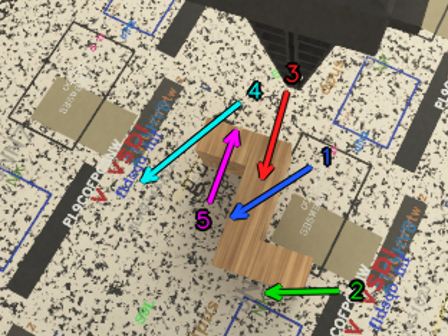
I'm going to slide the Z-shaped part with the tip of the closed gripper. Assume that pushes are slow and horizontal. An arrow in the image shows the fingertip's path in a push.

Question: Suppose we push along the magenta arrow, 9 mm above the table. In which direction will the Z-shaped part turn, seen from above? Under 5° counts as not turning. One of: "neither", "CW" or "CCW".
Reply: CW
